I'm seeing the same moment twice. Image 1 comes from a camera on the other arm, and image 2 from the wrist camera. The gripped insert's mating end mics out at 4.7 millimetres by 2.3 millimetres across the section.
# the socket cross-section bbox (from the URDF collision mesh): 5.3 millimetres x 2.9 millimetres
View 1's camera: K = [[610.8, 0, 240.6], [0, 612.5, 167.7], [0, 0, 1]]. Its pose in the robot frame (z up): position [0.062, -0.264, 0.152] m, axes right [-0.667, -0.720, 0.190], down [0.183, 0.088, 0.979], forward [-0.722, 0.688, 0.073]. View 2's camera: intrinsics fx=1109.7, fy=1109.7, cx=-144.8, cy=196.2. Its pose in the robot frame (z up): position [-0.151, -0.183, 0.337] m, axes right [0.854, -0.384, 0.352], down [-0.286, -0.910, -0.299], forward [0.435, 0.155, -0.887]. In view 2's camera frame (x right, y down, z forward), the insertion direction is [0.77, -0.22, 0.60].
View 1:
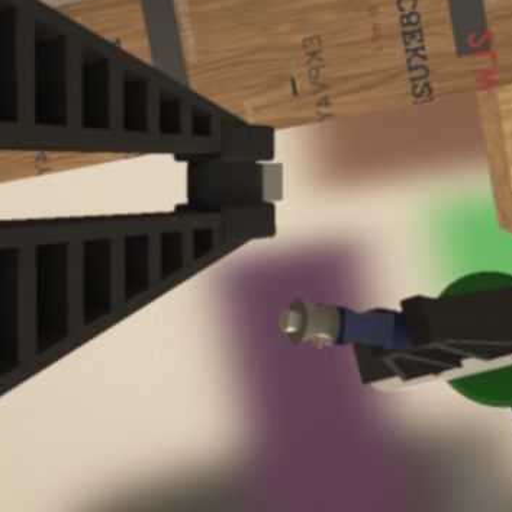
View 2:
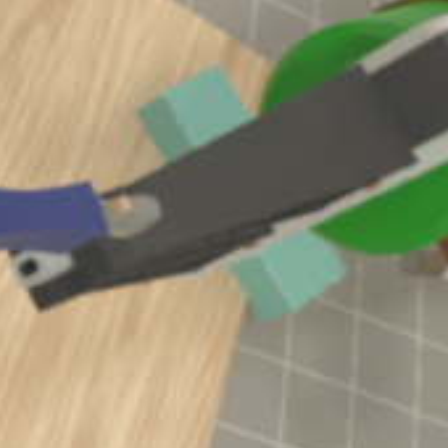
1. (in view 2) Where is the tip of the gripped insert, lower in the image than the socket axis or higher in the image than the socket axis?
Higher
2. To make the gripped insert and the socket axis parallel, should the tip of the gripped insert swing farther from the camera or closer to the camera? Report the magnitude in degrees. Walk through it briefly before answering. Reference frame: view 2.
If it were straight, the gripped insert would be seen about 39° from end-on
It's seen about 28° from end-on
Its back end leans 39 - 28 = 11° closer to the camera, so its tip points farther from the camera
Final answer: 11° closer
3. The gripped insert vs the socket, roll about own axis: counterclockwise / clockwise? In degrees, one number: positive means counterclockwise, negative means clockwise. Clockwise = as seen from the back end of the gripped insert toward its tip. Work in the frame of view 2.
-2
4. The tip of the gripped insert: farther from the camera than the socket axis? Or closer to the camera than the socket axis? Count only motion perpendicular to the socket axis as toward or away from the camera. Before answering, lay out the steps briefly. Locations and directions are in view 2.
View 2: tip at (148,215), socket at (28,267)
View 1: tip at (284,320), socket at (272,182)
Let g be the gap along the axis, d the offset away from view 2's camera, and s the offset downward in view 2
s ≈ -1.0 mm
In view 2 it looks -20.6 mm out along the axis: 0.71 g + 0.7 d = -20.6
In view 1 it looks 30.0 mm across the axis (down is positive): -0.99 d - 0.13 s = 30.0
Solving: g = 0.7 mm, d = -30.2 mm
Final answer: Closer
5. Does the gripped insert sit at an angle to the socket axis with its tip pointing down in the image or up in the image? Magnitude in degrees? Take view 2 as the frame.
9° down
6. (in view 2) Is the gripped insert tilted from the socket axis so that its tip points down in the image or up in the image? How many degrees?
9° down
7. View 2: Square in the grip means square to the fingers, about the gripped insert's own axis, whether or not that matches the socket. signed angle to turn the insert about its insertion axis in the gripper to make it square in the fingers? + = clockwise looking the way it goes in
+22°
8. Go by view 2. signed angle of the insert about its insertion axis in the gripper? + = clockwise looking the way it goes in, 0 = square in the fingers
-22°
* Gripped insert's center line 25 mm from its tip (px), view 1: (336,324)
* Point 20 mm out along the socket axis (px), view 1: (325,182)
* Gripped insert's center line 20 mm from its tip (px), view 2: (80,218)
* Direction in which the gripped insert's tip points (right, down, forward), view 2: [0.68, 0.00, 0.73]
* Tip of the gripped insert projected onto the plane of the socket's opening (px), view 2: (150,214)
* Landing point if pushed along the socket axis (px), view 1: (282,320)
